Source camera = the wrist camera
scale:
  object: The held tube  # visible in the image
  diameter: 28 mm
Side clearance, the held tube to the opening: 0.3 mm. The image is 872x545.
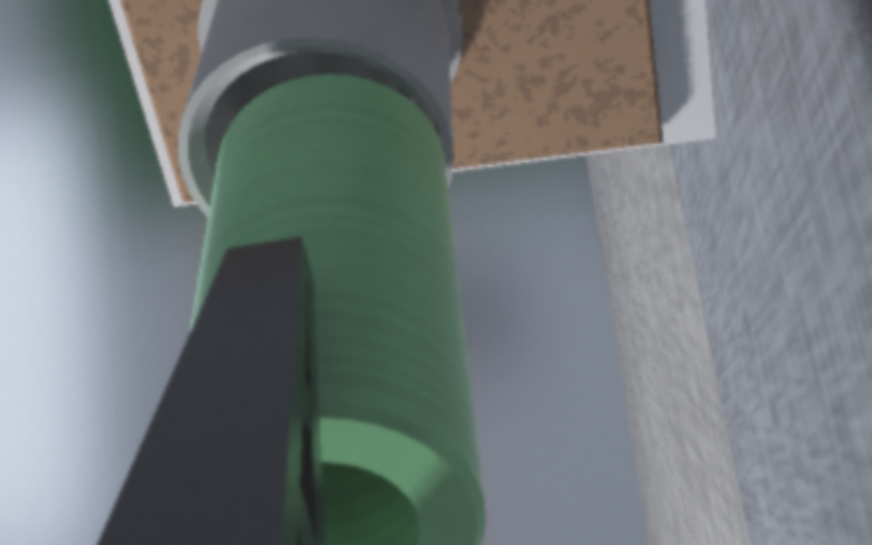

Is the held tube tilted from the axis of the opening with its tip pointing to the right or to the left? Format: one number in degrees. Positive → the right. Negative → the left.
-2.7
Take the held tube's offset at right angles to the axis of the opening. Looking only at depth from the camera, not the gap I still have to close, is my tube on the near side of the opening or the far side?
It's on the near side.
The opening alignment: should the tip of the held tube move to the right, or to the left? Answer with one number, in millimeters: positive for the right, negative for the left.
-2.2
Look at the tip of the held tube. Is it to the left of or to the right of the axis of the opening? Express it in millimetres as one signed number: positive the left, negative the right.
-2.2
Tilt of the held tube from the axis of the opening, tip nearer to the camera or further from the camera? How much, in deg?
Further, 1.0°
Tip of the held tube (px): (331, 171)
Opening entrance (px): (315, 156)
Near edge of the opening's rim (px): (325, 61)
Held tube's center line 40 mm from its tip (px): (325, 430)
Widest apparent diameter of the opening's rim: 226 px
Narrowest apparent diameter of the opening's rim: 183 px
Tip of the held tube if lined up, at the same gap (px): (313, 175)
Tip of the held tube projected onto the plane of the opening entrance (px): (333, 152)
